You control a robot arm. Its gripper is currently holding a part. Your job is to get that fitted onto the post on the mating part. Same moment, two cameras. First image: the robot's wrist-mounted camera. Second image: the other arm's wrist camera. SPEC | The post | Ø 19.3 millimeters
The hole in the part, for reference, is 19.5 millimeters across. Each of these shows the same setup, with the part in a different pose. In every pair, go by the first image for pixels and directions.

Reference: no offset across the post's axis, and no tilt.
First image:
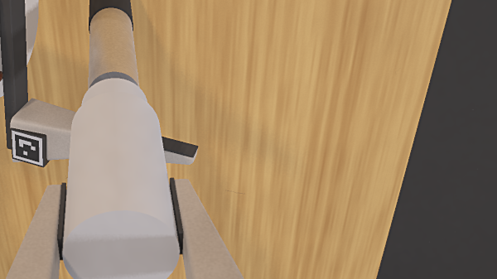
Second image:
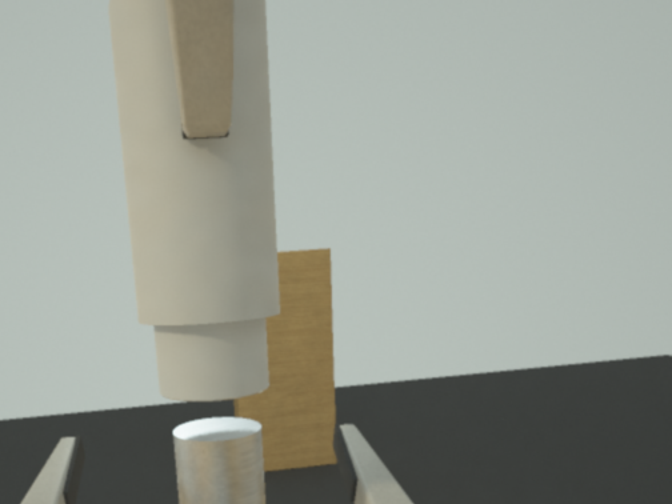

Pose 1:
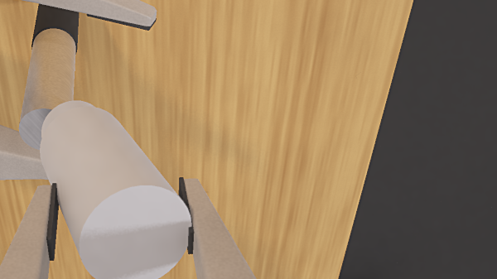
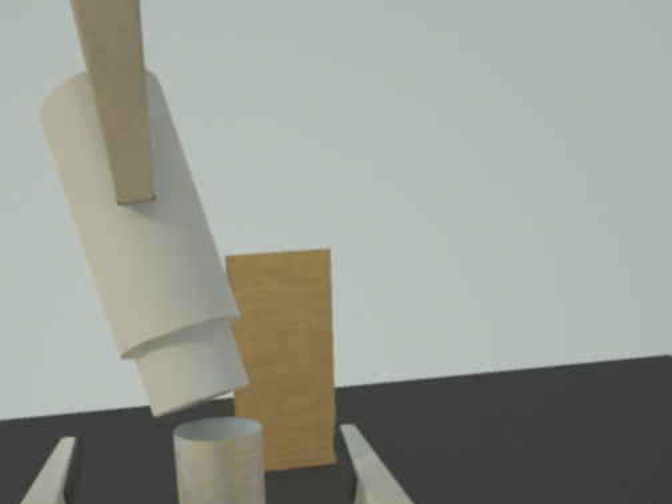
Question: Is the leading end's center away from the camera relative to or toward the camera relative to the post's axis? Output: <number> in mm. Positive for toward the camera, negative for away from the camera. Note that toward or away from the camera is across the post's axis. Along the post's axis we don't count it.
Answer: 4

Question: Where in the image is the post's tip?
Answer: (45, 130)

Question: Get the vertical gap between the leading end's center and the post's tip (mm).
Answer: 4 mm

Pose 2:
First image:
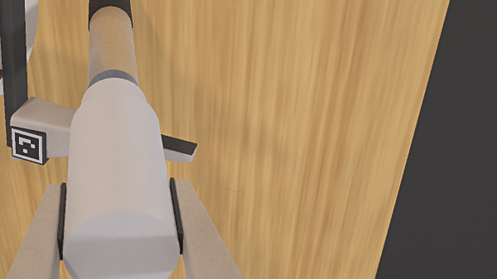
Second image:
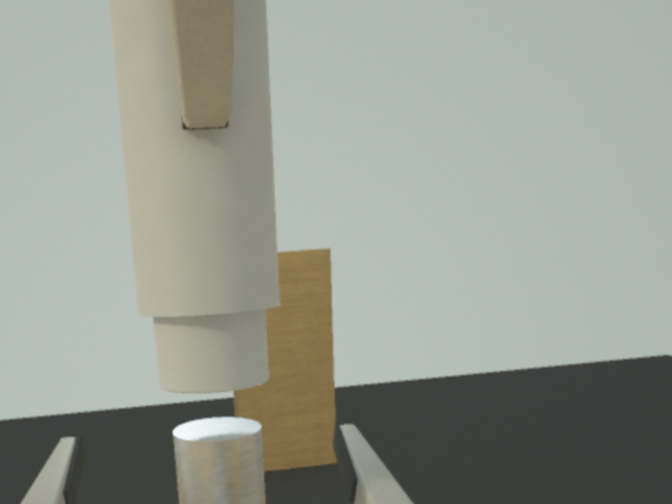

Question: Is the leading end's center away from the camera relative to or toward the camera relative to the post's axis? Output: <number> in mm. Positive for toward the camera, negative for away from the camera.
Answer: 0

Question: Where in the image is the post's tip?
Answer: (113, 92)

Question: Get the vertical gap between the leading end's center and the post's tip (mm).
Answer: 10 mm

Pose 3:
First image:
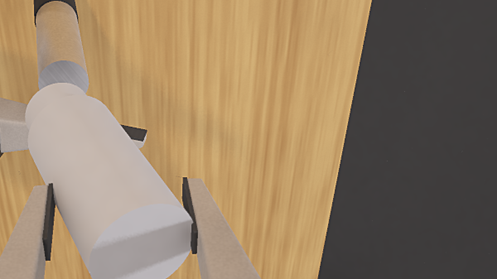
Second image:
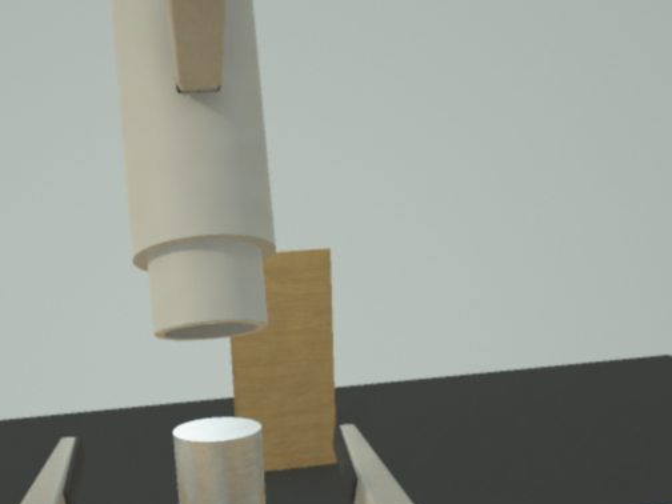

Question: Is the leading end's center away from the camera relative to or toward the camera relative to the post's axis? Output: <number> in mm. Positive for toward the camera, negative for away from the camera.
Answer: 0

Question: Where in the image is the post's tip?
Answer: (63, 83)

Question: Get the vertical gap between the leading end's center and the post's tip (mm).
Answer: 22 mm
